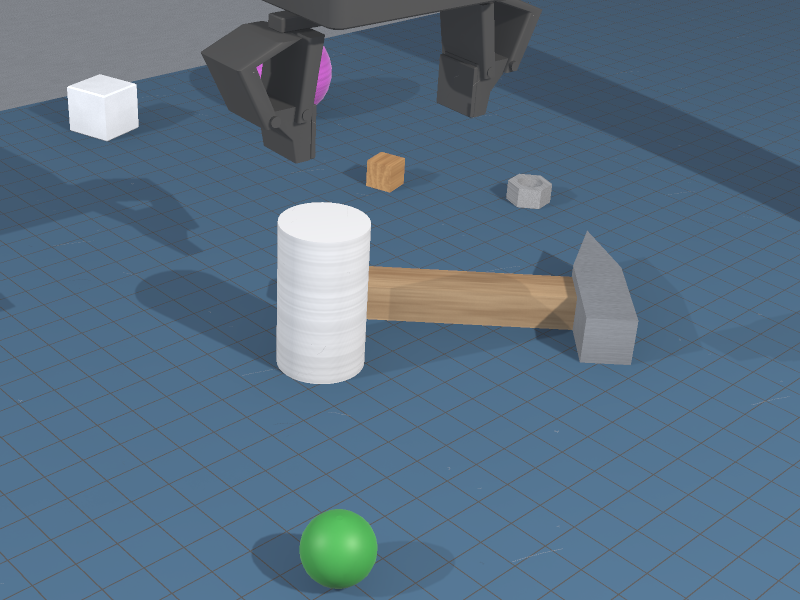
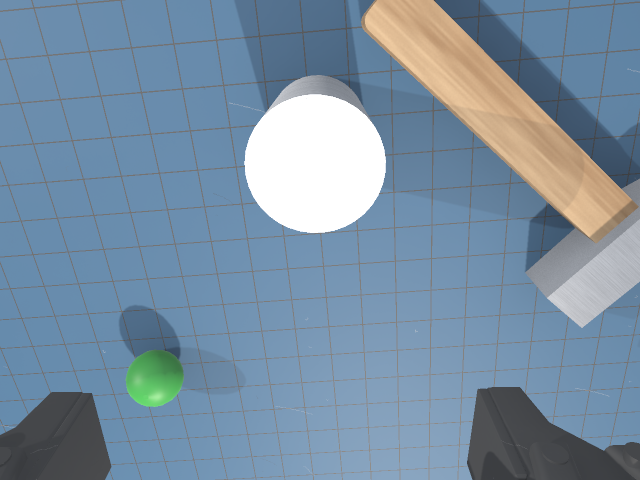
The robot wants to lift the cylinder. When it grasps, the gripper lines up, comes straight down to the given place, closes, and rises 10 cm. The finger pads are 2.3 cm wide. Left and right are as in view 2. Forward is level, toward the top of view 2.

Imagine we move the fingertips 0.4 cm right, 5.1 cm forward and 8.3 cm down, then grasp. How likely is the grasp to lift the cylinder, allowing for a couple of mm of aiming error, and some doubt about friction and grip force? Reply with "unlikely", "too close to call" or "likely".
likely

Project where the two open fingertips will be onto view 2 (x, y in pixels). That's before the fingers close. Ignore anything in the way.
(188, 144) and (433, 140)
